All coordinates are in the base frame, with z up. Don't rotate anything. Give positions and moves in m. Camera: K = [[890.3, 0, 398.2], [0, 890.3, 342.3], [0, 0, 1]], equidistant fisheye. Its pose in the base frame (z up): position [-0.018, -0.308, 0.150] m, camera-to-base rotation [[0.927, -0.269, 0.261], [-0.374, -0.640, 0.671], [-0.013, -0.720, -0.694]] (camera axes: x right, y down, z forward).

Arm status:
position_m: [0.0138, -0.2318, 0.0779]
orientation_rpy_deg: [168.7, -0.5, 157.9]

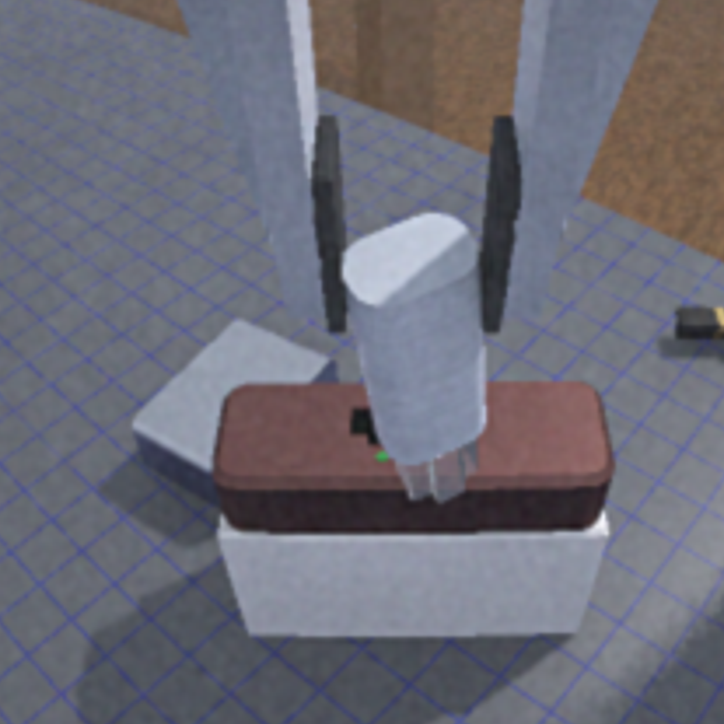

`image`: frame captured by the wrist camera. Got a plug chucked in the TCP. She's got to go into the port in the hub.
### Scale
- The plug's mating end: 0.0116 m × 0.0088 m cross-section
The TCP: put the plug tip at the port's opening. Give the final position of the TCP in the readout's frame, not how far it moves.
[0.0122, -0.2109, 0.0686]

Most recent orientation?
[168.7, -0.5, 157.9]
